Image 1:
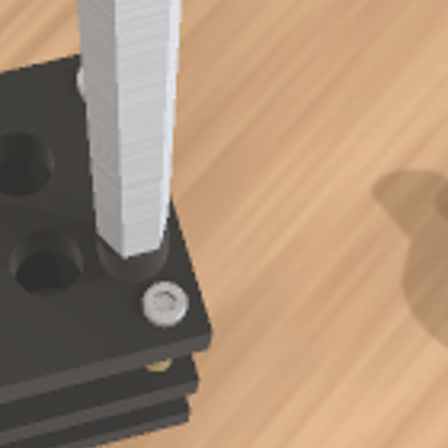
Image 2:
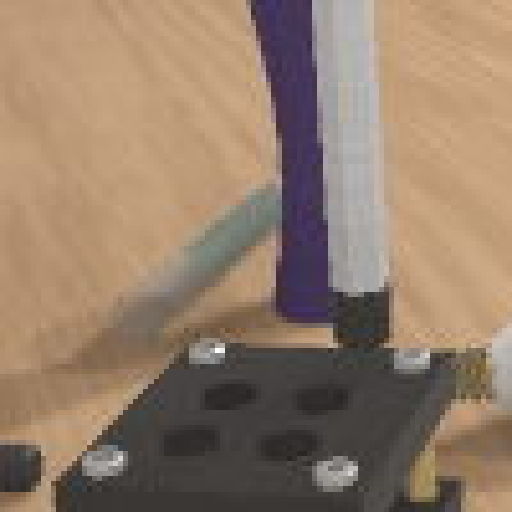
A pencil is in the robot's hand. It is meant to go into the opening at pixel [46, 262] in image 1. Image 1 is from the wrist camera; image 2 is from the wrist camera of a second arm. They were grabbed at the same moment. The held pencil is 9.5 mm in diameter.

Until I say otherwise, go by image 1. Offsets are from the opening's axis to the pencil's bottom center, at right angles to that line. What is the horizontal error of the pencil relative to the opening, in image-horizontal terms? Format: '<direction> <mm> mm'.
right 12 mm

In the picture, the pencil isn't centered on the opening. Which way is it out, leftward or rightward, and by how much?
Rightward, 12 mm

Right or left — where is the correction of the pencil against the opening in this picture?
Left

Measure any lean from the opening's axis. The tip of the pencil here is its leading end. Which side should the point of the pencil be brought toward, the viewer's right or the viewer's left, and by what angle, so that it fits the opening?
The viewer's left, 2°

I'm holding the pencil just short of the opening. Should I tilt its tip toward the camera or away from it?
Toward the camera.

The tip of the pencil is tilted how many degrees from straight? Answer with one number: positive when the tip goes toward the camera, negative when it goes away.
-2°
